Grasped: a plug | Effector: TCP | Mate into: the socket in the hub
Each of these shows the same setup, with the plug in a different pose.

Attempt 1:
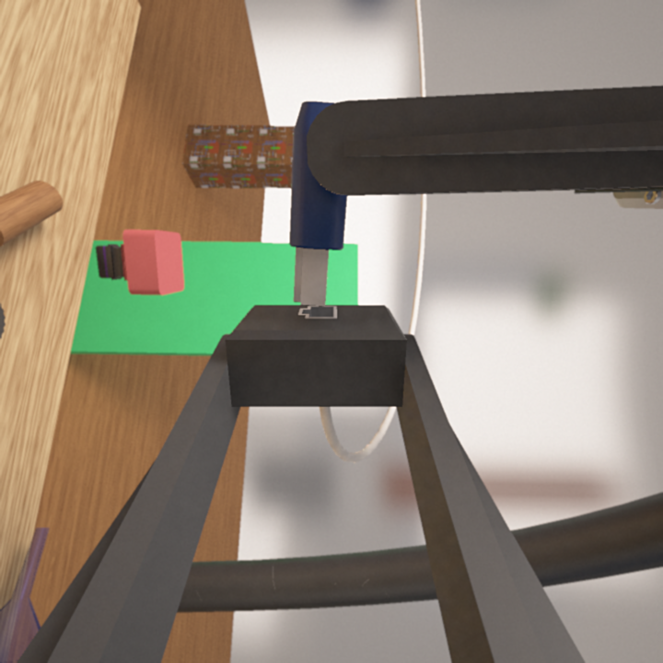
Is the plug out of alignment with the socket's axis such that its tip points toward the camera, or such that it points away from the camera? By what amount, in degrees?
2 degrees toward
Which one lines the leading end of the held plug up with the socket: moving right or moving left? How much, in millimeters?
2.3 mm right
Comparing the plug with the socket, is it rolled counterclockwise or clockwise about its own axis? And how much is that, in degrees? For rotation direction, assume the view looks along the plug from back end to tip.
0 degrees
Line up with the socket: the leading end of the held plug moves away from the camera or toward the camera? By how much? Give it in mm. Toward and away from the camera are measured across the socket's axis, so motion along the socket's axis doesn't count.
3.6 mm away
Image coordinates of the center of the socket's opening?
(321, 311)
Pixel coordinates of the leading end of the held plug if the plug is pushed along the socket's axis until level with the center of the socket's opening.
(313, 315)

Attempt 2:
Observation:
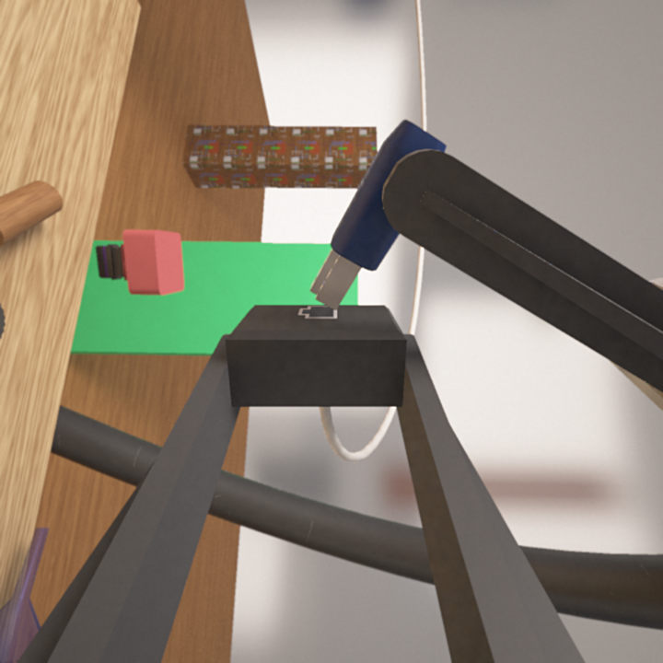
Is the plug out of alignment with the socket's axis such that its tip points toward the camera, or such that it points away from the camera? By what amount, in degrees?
13 degrees away
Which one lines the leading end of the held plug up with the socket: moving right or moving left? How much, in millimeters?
1.6 mm left
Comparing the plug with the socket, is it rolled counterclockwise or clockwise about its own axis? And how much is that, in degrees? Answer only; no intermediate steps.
2 degrees clockwise
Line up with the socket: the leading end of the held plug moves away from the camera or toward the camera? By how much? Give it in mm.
0.1 mm away
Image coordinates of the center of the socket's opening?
(321, 311)
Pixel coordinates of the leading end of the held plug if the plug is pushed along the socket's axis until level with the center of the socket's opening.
(327, 312)

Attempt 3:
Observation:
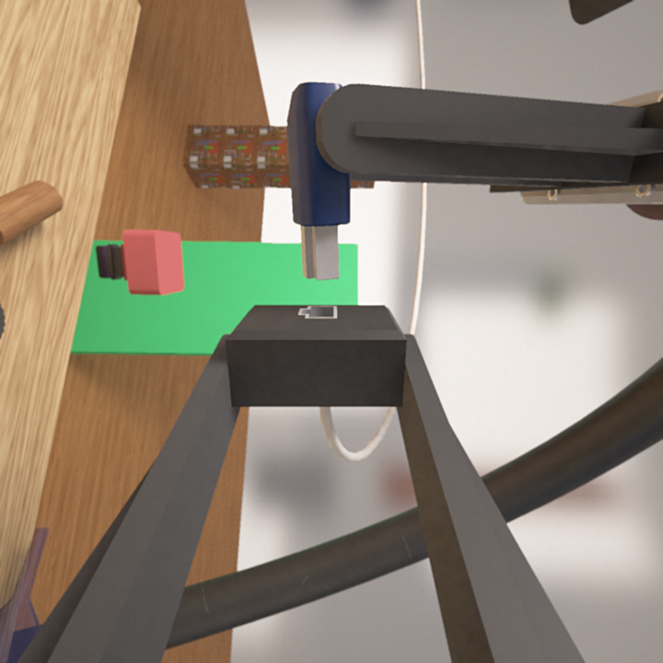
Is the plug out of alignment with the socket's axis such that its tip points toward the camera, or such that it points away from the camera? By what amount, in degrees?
2 degrees away
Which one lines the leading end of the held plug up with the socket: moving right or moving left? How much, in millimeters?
0.4 mm left
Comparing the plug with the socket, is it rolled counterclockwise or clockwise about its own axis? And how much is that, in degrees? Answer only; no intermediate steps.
17 degrees counterclockwise
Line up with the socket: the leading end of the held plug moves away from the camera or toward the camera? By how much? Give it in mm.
5.6 mm toward
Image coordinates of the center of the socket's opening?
(321, 311)
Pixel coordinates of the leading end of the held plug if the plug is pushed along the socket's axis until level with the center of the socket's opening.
(322, 307)
